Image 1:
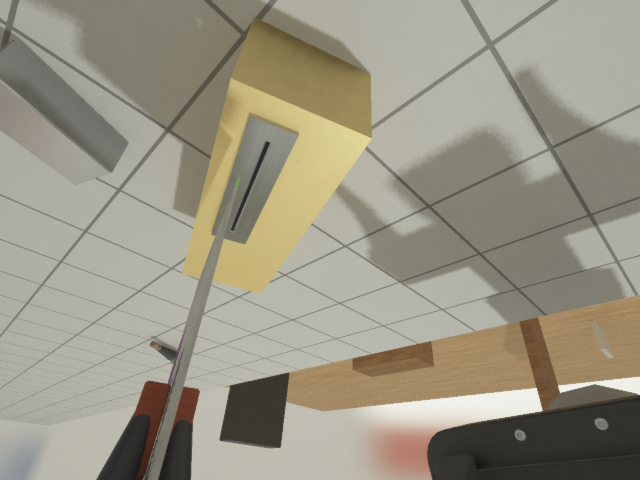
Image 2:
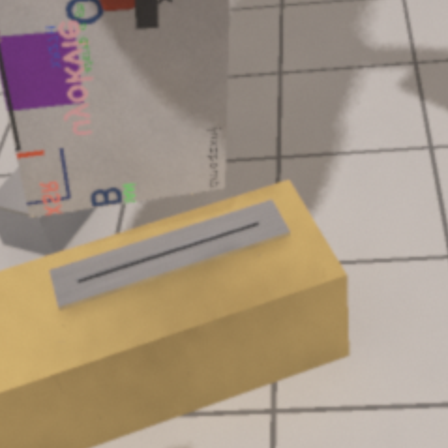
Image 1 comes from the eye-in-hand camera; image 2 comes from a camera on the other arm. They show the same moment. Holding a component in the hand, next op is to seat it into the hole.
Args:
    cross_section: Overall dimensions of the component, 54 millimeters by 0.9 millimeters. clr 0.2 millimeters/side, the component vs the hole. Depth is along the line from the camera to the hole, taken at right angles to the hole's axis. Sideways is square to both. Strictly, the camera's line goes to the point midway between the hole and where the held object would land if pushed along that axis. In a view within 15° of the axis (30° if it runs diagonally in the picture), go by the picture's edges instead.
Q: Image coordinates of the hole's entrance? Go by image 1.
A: [247, 194]
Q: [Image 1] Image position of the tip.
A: [217, 232]
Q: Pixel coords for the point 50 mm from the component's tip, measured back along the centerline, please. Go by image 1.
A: [178, 366]
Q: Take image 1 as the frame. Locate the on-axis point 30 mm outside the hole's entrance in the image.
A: [230, 261]
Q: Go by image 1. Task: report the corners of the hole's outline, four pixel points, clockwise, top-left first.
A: [265, 144], [269, 145], [233, 231], [230, 230]
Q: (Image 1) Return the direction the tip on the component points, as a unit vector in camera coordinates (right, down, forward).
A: [0.00, -0.72, 0.70]
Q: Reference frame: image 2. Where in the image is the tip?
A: [130, 202]
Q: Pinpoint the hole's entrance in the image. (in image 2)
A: [169, 250]
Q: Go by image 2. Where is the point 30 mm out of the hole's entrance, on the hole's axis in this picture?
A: [146, 168]
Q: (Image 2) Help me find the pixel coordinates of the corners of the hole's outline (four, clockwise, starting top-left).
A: [80, 277], [254, 221], [256, 224], [81, 280]
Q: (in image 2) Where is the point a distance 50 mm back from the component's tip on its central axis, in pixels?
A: [115, 25]
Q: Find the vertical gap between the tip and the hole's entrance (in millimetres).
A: 16 mm
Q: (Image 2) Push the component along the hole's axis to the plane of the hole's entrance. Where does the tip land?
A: [143, 244]
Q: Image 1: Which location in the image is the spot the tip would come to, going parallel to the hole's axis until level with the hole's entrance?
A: [227, 199]
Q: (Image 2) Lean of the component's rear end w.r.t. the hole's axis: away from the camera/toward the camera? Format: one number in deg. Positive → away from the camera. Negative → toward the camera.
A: 1
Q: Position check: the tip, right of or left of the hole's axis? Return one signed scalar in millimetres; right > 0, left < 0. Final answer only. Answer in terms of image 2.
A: -7
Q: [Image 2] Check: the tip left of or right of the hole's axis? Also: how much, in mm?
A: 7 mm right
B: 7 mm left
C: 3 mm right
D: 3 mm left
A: B
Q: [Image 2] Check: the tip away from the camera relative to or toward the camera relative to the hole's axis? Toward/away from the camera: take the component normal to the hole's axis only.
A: away
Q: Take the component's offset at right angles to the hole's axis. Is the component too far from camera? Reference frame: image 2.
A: Yes
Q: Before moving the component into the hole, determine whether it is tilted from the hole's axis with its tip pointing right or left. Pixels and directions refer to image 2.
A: left
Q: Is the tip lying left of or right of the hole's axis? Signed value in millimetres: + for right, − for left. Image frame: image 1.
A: -6
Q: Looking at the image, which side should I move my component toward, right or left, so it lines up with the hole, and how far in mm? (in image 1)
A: Right, 6 mm
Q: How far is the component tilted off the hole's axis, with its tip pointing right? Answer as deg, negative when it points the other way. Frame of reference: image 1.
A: 0
